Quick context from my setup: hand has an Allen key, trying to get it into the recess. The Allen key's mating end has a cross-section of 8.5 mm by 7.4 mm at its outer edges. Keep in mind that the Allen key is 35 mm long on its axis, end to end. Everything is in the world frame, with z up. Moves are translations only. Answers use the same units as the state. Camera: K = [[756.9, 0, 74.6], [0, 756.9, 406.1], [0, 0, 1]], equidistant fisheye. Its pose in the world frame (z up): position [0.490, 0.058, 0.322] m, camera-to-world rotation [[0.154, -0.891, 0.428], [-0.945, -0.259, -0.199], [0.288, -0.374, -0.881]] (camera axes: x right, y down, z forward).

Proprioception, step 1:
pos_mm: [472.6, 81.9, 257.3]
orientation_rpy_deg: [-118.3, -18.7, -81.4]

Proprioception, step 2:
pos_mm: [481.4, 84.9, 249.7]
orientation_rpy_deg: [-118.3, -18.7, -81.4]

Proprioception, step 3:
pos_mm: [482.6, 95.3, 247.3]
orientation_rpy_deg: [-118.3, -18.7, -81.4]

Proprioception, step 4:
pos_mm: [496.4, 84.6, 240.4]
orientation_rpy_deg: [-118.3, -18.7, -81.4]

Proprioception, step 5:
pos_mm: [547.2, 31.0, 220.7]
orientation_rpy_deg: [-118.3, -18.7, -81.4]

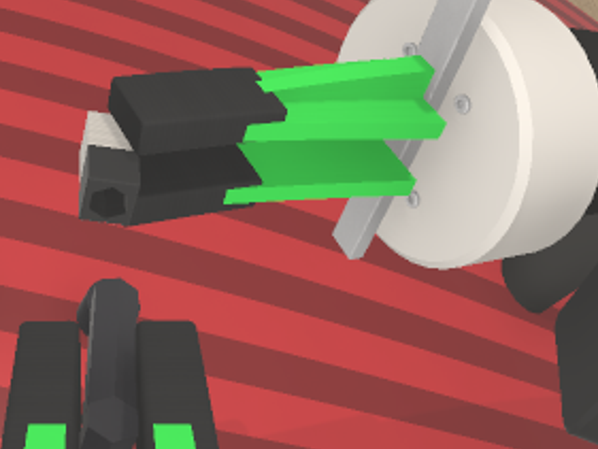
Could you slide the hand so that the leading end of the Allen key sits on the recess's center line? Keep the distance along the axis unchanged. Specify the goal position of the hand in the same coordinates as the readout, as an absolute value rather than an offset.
[546.6, 30.1, 216.5]

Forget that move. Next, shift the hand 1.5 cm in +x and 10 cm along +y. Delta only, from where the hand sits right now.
[15.0, 100.0, 0.0]

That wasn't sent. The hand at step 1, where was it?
[472.6, 81.9, 257.3]
